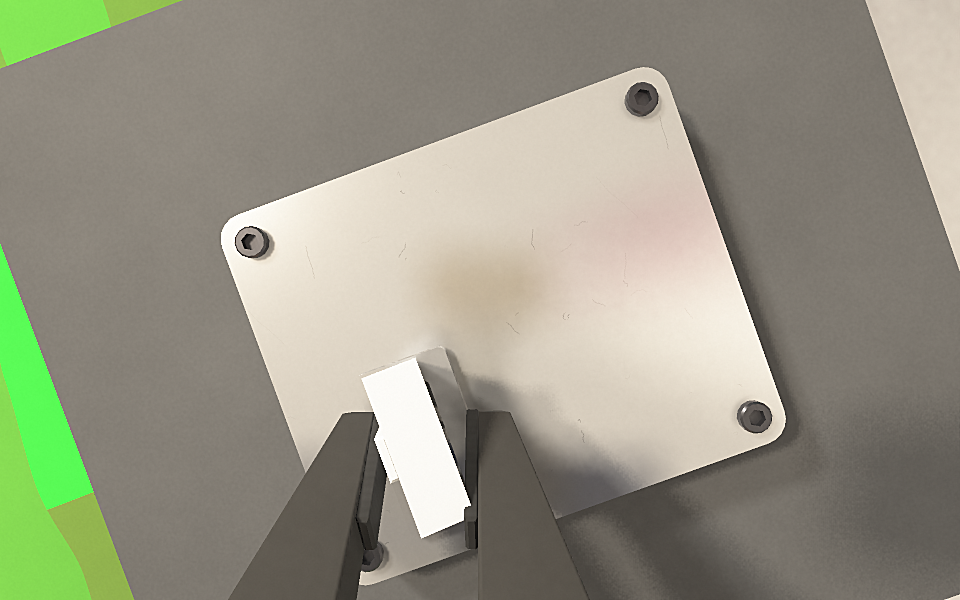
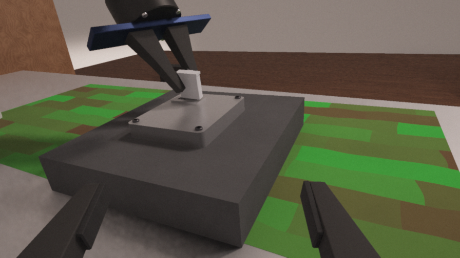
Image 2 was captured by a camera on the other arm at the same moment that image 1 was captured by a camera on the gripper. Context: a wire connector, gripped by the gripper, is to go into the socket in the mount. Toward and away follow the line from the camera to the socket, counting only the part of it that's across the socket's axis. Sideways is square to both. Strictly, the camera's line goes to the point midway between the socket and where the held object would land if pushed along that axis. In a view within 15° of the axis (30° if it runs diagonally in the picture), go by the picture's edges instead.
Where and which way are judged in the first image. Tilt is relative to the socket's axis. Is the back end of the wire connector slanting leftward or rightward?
It slants rightward.
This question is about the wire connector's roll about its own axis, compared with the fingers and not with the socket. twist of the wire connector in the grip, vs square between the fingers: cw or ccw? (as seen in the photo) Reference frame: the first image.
ccw
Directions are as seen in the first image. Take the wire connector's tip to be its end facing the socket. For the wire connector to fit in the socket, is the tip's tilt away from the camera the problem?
Yes
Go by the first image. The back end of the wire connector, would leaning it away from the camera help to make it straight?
Yes
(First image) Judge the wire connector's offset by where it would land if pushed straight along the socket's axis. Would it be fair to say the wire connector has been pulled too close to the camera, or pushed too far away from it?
pulled
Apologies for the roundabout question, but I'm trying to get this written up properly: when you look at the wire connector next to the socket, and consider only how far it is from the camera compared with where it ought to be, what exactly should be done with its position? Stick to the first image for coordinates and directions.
Move it farther from the camera
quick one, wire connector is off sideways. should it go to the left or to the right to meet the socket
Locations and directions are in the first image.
to the right
